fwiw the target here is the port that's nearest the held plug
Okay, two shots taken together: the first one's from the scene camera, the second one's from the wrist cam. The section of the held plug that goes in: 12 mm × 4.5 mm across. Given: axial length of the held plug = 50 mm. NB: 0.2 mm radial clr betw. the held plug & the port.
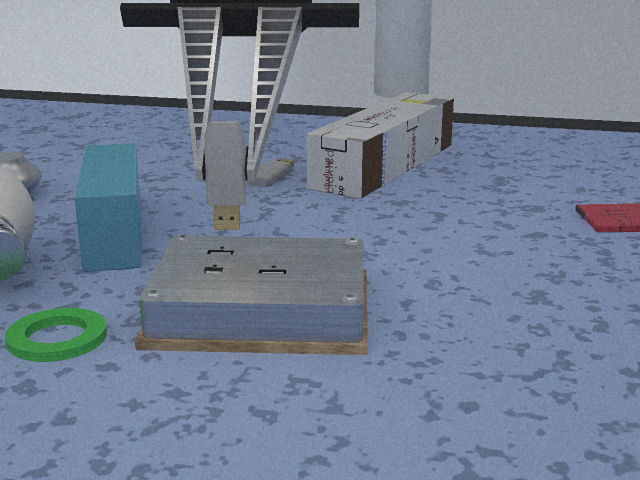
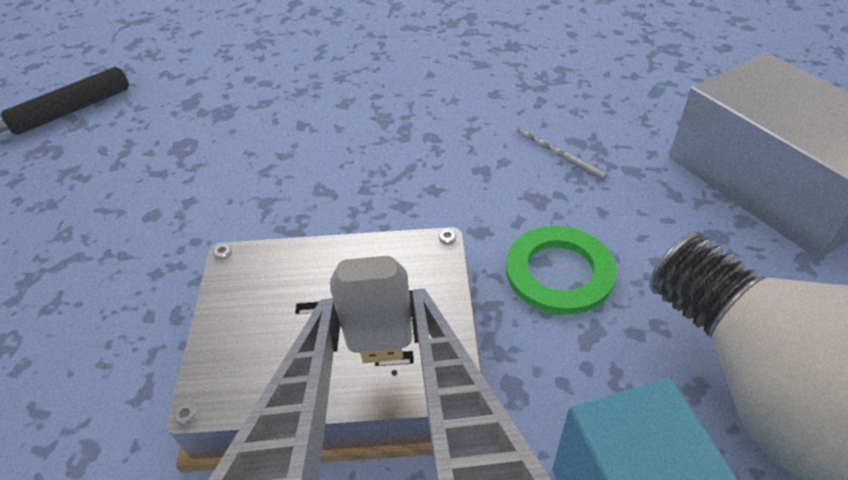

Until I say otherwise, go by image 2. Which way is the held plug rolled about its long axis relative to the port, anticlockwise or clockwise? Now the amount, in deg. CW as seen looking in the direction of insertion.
anticlockwise, 3°
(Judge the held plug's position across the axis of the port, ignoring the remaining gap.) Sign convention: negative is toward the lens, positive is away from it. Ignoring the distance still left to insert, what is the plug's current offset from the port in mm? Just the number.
-4
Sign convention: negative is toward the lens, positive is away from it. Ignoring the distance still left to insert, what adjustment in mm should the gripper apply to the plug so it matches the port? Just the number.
4
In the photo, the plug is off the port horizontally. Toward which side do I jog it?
The right side
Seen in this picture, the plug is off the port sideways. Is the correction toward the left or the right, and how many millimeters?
Toward the right, 3 mm
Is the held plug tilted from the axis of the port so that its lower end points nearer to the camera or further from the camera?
further
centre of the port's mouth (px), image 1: [220, 252]
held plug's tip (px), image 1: [227, 229]
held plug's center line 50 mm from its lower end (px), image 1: [224, 123]
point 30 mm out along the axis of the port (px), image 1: [217, 191]
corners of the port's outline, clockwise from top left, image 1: [208, 249], [234, 250], [232, 254], [206, 253]
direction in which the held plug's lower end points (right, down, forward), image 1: [0.01, 0.98, 0.20]
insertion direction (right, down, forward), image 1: [0.00, 0.93, 0.36]
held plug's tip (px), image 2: [382, 354]
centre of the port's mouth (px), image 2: [394, 358]
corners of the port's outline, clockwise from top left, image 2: [374, 353], [413, 350], [414, 363], [374, 366]
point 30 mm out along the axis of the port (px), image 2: [386, 300]
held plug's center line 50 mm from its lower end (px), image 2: [366, 269]
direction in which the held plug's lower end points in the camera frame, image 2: [0.02, 0.55, 0.84]
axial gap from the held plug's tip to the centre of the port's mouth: 10 mm
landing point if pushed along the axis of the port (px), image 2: [385, 372]
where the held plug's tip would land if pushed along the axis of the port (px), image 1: [227, 248]
